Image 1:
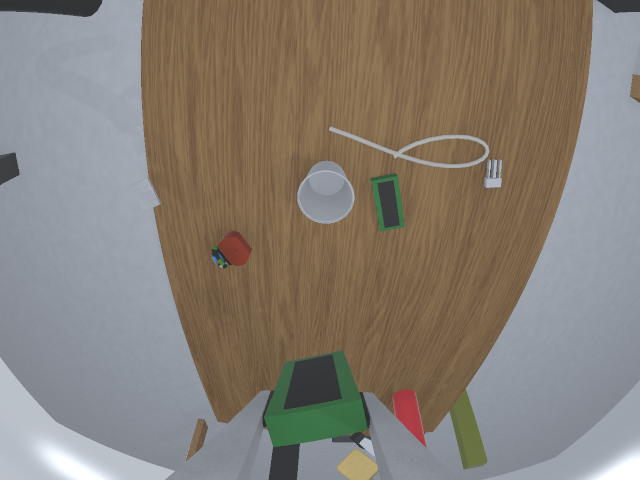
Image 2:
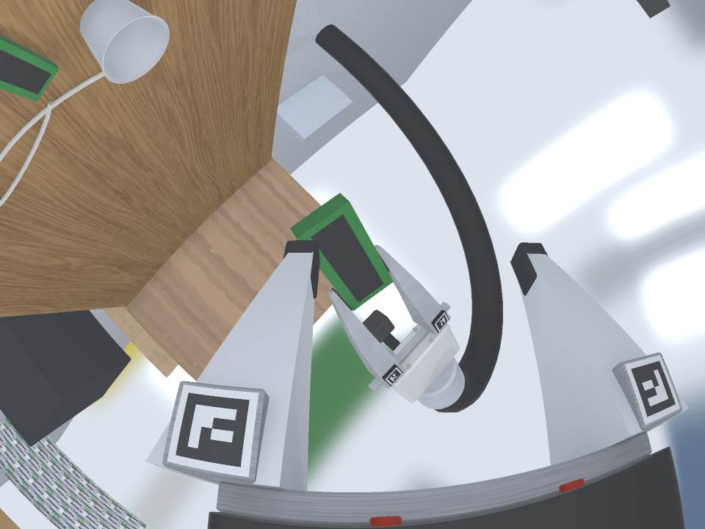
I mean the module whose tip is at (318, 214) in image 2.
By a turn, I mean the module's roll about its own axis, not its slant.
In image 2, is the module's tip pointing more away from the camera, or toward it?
toward

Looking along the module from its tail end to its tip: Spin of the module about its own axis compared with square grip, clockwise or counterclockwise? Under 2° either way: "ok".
counterclockwise

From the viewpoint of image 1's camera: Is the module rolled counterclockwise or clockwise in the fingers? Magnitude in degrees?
counterclockwise, 13°
